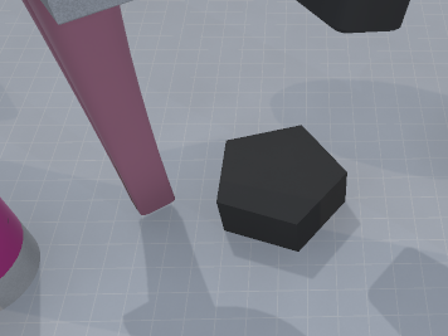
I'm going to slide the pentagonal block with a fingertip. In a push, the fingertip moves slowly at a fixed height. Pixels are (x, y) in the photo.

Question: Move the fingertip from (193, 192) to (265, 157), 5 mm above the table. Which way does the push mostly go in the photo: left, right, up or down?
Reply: right

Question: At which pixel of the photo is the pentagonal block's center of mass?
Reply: (279, 186)

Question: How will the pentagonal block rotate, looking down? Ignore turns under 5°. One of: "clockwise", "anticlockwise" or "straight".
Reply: clockwise
